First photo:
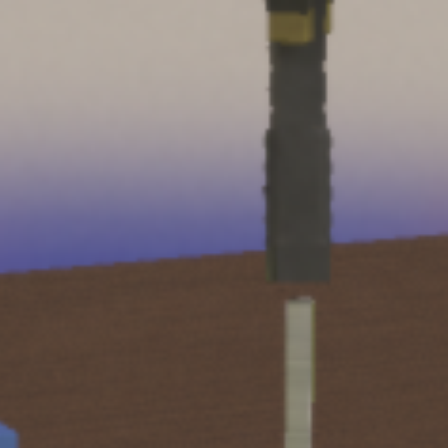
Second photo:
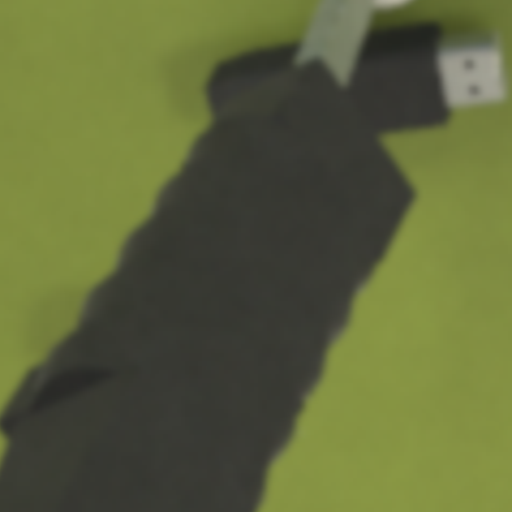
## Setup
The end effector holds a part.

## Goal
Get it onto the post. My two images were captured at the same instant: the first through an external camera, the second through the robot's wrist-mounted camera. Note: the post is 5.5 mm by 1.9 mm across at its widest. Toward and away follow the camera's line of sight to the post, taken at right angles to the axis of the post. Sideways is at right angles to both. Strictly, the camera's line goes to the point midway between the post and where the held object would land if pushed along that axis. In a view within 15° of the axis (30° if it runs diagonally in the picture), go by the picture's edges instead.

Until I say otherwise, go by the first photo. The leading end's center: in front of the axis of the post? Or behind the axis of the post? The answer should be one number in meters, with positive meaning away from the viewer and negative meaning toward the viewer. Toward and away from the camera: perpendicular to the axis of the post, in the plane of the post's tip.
-0.0018

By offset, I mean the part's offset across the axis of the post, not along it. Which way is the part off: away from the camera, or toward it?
toward

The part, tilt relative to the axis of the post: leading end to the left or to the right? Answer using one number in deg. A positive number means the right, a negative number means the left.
1

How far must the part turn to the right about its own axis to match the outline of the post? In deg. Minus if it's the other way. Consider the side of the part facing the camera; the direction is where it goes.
-26

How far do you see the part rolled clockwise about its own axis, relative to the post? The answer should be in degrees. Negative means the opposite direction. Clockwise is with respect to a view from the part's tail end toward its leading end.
-26

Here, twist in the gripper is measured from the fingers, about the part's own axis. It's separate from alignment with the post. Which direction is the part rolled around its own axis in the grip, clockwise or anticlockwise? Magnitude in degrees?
anticlockwise, 27°

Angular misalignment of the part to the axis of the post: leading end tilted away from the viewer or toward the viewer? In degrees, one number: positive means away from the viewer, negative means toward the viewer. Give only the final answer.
-10

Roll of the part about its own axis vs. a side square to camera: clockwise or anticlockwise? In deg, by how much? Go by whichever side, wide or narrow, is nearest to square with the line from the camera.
Can't tell exactly from this view: probably between 1° clockwise and 30° anticlockwise. A closer look or another angle would help.
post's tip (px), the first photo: [300, 298]
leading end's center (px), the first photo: [298, 283]
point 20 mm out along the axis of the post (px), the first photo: [301, 206]
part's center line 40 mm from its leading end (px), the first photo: [297, 96]
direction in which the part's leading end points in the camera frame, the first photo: [0.00, 1.00, -0.06]
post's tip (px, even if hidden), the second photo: [302, 124]
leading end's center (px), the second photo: [320, 148]
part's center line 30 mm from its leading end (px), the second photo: [155, 429]
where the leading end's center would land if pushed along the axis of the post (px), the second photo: [329, 123]
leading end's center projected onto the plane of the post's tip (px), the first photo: [298, 300]
